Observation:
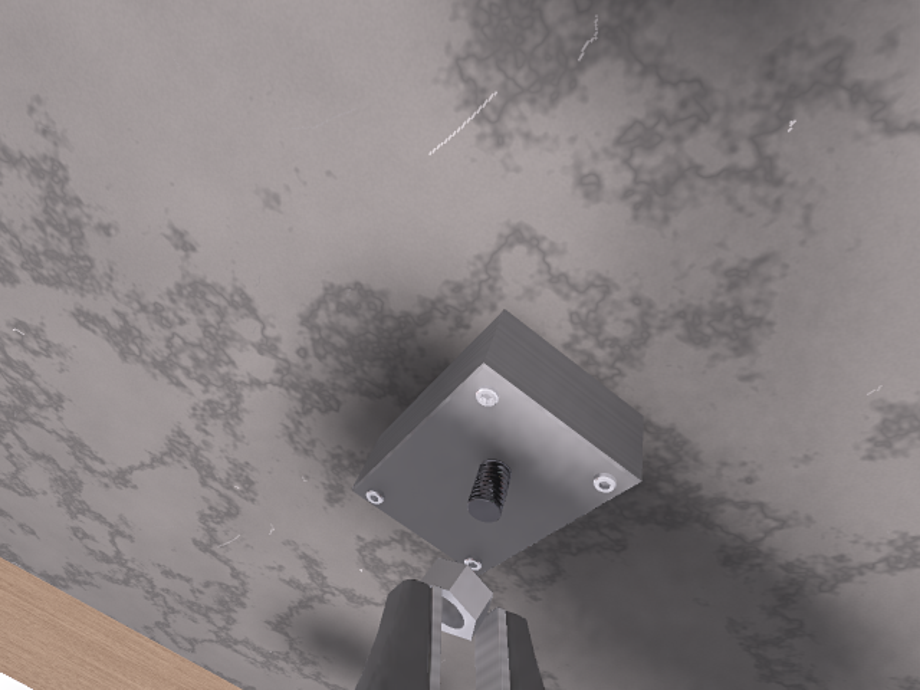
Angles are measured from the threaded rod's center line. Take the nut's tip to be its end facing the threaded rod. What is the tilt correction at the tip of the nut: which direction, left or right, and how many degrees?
Left, 17°
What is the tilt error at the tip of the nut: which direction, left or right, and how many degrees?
Right, 17°
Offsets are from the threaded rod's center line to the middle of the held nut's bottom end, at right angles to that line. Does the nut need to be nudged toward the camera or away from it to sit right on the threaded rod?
Toward it
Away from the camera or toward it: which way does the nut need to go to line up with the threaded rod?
toward
